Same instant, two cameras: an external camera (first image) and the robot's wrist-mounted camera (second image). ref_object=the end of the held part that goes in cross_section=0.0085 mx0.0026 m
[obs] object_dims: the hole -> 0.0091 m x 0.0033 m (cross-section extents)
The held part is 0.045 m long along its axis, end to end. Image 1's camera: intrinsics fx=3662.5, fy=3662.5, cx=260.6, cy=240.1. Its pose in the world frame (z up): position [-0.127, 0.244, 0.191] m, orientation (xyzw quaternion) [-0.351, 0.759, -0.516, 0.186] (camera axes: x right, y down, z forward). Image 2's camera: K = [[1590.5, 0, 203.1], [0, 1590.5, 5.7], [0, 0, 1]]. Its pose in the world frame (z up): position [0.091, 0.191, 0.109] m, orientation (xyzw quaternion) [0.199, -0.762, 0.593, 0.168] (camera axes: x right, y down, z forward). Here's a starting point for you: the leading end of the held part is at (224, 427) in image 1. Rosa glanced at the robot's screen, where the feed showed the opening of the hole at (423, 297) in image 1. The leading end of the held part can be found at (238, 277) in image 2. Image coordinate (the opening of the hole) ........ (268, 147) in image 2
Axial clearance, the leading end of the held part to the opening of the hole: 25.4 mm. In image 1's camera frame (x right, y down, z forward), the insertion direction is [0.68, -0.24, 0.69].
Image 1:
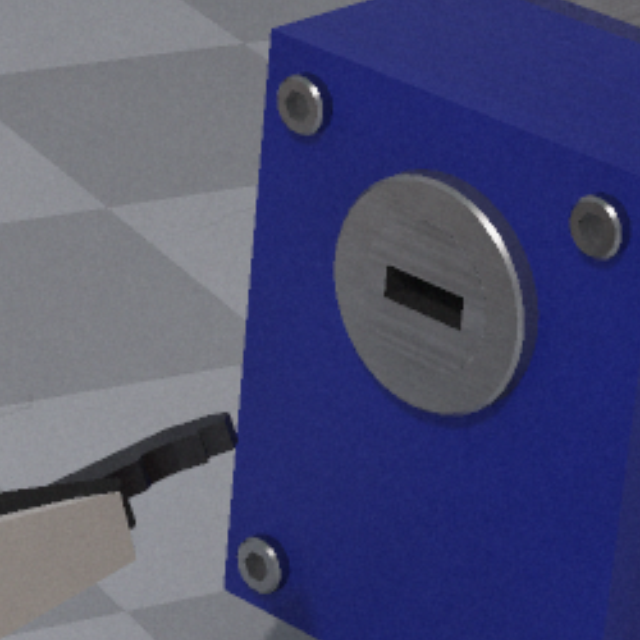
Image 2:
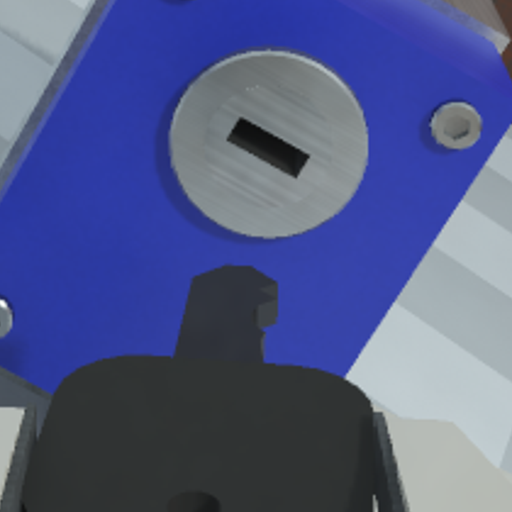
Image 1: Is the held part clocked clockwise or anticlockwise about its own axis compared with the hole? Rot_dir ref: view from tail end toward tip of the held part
Anticlockwise

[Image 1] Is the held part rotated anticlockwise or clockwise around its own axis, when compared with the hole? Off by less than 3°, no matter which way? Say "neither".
Anticlockwise

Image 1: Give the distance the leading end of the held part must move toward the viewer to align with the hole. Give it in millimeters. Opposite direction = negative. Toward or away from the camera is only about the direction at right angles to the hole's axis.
+3.0

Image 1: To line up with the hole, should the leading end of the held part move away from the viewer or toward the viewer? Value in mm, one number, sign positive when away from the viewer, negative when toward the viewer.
-3.0

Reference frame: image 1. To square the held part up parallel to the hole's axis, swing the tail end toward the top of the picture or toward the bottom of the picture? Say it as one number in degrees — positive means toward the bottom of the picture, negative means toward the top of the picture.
-3.0
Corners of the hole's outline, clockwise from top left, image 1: (387, 263), (464, 297), (460, 331), (384, 296)
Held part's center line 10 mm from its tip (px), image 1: (140, 467)
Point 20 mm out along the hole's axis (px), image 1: (272, 356)
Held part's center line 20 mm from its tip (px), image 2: (219, 385)
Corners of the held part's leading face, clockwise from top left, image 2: (225, 264), (251, 266), (251, 290), (225, 288)
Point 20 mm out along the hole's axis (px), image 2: (265, 214)
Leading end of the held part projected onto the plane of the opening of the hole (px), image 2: (245, 184)
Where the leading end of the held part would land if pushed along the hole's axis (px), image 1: (418, 349)

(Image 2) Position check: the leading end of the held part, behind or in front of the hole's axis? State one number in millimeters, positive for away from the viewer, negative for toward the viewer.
+4.6

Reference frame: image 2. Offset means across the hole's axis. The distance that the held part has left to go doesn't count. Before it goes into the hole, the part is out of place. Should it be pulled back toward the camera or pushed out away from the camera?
Pulled back
